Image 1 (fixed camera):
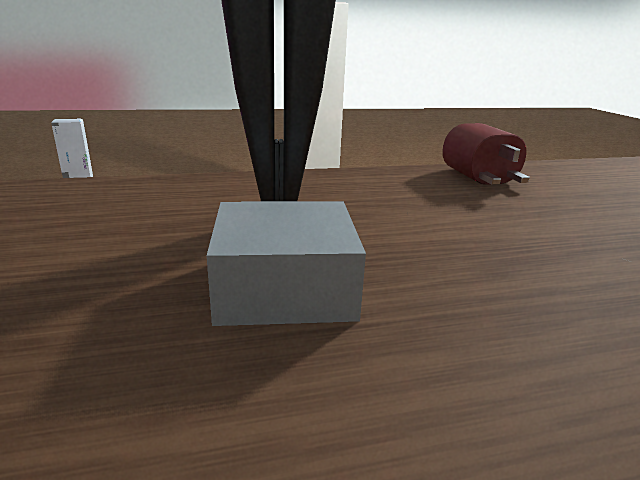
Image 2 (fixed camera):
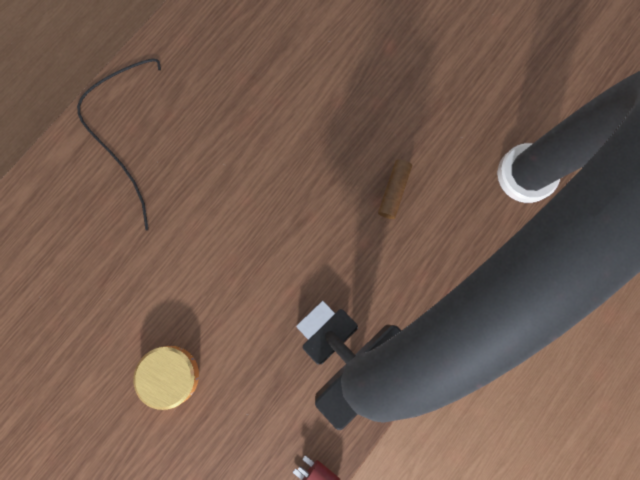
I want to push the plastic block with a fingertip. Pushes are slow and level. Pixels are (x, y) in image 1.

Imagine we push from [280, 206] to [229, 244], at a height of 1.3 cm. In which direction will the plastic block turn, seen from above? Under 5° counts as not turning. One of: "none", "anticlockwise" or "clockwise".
anticlockwise
